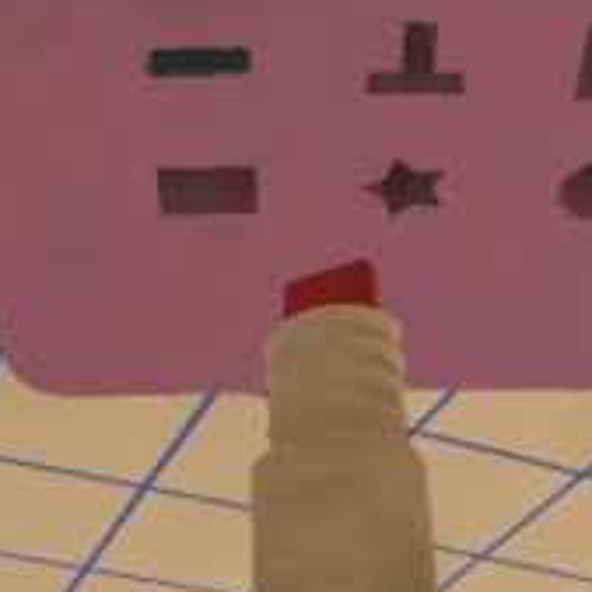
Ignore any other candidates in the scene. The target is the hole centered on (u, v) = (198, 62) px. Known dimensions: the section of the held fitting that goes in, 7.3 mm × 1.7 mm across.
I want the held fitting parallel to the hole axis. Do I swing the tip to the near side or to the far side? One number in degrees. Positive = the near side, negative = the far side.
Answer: 0.0
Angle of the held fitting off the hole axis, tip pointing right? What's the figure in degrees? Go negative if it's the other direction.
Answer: 0.0
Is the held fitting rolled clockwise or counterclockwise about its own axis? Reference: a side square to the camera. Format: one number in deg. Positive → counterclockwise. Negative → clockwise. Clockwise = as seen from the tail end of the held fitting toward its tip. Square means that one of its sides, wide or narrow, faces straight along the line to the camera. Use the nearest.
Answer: +23.2
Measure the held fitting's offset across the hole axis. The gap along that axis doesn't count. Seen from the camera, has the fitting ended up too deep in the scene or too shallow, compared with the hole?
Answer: Too deep
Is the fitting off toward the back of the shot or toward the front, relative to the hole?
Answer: Toward the back
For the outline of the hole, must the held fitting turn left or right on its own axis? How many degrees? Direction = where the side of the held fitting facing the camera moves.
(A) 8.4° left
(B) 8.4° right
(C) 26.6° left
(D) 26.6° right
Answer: D
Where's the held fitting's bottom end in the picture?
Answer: (329, 276)
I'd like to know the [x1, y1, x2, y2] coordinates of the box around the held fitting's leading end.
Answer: [281, 255, 377, 295]
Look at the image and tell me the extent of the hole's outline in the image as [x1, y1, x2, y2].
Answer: [146, 48, 249, 75]
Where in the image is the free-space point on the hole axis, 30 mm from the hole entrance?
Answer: (195, 356)
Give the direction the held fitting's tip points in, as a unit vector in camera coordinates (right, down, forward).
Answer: [0.01, -0.91, 0.41]
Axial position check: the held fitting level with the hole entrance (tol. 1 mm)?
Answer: No
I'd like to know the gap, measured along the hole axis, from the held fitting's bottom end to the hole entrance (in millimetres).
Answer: 20 mm
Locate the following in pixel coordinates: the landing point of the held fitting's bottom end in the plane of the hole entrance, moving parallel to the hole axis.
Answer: (317, 93)
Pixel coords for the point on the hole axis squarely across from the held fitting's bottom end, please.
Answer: (196, 245)
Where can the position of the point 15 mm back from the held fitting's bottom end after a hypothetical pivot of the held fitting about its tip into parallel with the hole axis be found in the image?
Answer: (338, 444)
